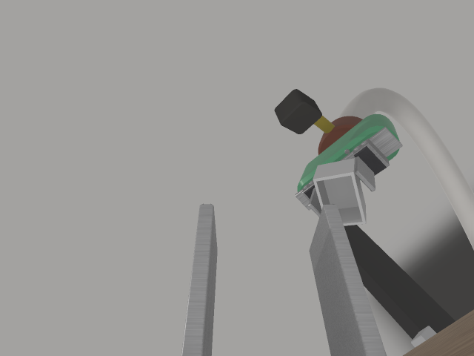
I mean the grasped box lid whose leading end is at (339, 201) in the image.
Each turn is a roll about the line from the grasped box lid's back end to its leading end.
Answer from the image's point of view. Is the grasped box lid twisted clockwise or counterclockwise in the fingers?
Clockwise
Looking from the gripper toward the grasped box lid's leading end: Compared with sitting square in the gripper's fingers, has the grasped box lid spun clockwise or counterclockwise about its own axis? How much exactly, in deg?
Counterclockwise, 28°
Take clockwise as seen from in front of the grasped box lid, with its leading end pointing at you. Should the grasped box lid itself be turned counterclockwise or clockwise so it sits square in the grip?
Counterclockwise
